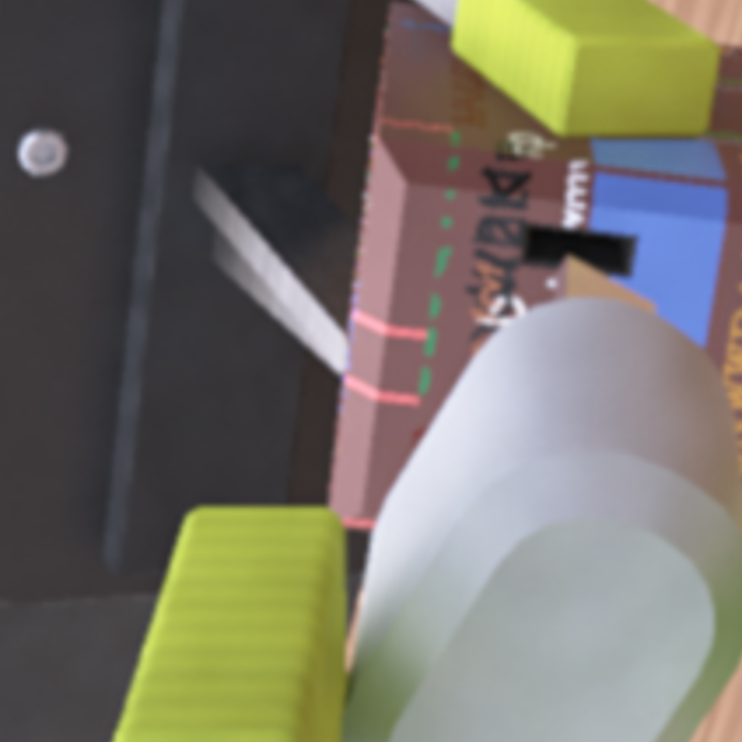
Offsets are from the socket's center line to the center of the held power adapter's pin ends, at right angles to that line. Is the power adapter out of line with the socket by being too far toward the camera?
Yes
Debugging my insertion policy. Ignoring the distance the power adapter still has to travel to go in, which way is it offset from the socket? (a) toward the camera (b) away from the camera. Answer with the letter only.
a
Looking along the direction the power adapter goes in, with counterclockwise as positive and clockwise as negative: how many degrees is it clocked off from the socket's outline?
-22.1°
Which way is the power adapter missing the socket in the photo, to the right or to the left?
It's missing it to the left.
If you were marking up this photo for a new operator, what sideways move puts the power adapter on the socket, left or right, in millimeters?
Right, 1.1 mm
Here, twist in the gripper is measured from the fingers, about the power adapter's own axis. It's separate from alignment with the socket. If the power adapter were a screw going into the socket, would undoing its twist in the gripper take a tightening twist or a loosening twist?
It would take a loosening twist of 30.3 degrees.
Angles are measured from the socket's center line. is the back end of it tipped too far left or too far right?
left
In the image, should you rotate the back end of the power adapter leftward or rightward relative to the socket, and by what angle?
Rightward, 2.8°
